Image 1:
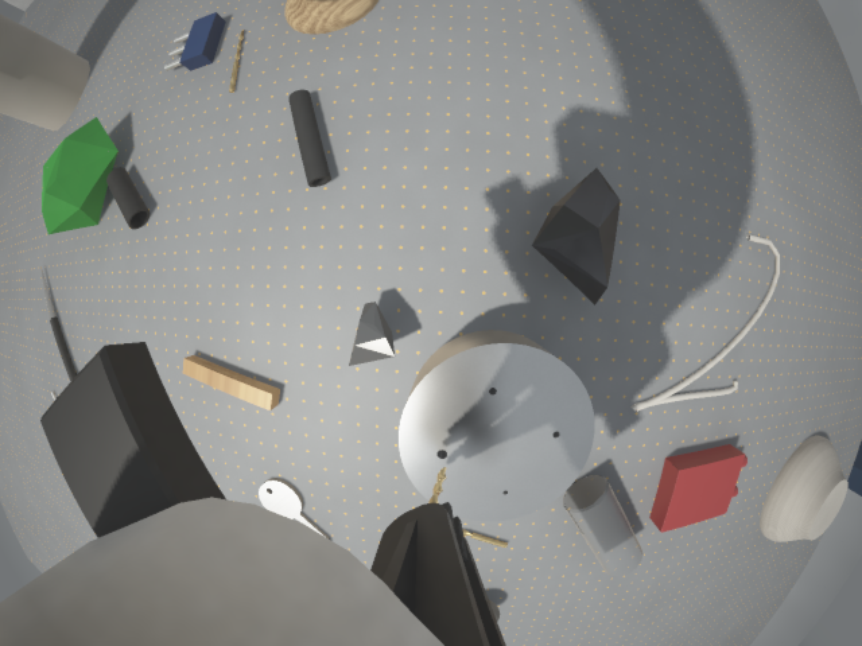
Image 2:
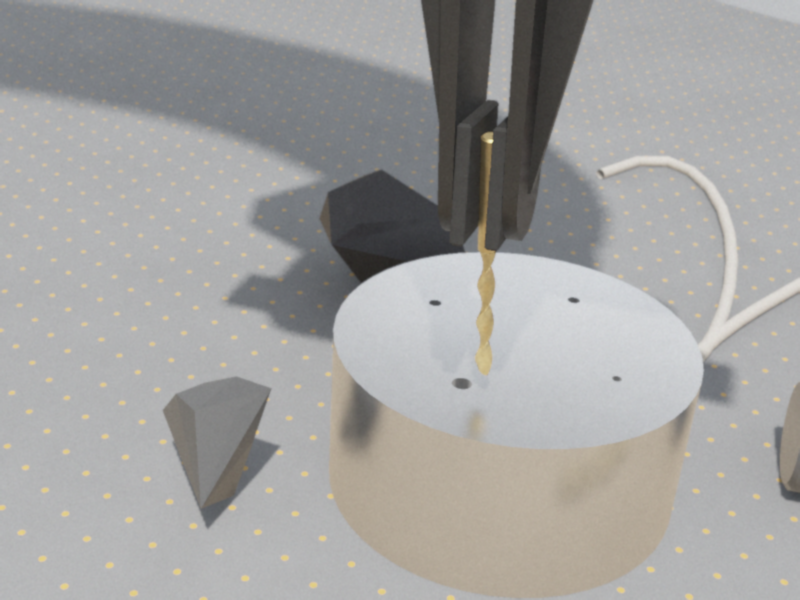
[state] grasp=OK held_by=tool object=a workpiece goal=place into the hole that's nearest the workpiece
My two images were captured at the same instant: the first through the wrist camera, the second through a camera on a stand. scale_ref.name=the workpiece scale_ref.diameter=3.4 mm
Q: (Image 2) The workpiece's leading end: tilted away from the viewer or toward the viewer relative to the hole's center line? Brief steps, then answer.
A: Leading end at x=483, y=370
30 mm back along its center line: x=487, y=237
If it were straight, that would be at x=499, y=229
The difference has a component of 8.5 px toward the viewer
At about 2.46 px/mm, that's 8.5 / 2.46 = 3.5 mm
Its back end leans asin(3.5 / 30) = 7° that way, so its leading end points away from the viewer
Answer: Away
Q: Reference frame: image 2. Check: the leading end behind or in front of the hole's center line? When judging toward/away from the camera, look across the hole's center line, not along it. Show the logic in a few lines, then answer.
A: Image 2: leading end at x=483, y=370, hole at x=461, y=383
Image 1: leading end at x=443, y=470, hole at x=442, y=454
Let g be the gap along the axis, d the offset away from image 2's camera, and s the offset to the right in image 2
s ≈ 3.8 mm
In image 2 it looks 2.9 mm out along the axis: 0.83 g + 0.55 d - 0.01 s = 2.9
In image 1 it looks 6.1 mm out along the axis: 0.46 g - 0.6 d + 0.65 s = 6.1
Solving: g = 5.0 mm, d = -2.2 mm
Answer: In front
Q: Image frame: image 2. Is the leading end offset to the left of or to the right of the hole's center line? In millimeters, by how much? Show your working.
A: Leading end at x=483, y=370, hole at x=461, y=383
Gap along the axis ≈ 5.0 mm
Pushed straight in, it lands at x=480, y=391
Its miss has a component of 19.5 px to the right
Scale that way ≈ 5.16 px/mm
Offset = 19.5 / 5.16 = 3.8 mm
Answer: Right, 3.8 mm
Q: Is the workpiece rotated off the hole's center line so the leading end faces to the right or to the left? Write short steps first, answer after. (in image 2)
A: Leading end at x=483, y=370
30 mm back along its center line: x=487, y=237
If it were straight, that would be at x=499, y=229
The difference has a component of 10.4 px to the left
At about 5.68 px/mm, that's 10.4 / 5.68 = 1.8 mm
Its back end leans asin(1.8 / 30) = 3° that way, so its leading end points to the right
Answer: Right
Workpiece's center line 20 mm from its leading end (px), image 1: x=434, y=500
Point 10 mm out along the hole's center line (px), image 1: x=441, y=467
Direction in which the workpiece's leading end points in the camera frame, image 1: [0.18, -0.13, 0.97]
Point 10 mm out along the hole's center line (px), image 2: x=466, y=340
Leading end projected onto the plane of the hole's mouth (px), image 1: x=444, y=464
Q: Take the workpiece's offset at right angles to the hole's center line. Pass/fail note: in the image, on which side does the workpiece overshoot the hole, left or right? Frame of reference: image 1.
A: Right
